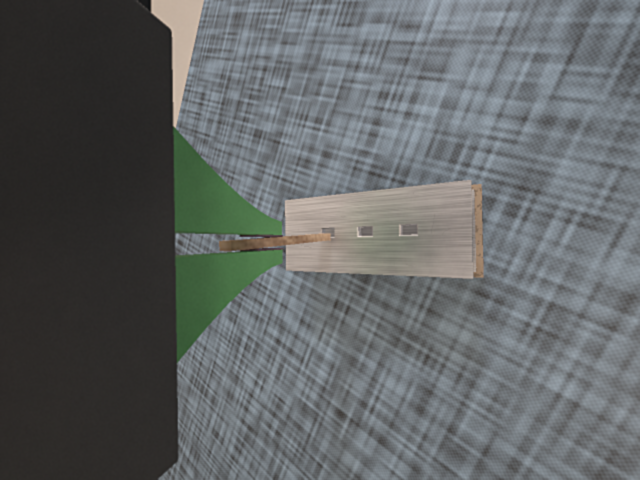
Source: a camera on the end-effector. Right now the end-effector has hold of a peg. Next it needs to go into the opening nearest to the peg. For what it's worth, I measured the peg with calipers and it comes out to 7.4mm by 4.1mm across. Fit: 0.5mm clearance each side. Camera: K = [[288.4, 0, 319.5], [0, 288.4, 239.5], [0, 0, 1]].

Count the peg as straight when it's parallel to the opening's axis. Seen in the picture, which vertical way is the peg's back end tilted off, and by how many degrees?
Down, 3°
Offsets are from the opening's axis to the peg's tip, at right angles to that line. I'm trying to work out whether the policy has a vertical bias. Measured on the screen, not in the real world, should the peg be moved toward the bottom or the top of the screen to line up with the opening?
Top
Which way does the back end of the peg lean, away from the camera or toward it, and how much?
Away from the camera, 4 degrees.
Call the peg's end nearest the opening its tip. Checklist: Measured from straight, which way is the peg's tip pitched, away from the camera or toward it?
The tip is pitched 4° toward the camera.
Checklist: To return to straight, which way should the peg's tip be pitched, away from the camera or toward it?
The tip should be pitched 4° away from the camera.
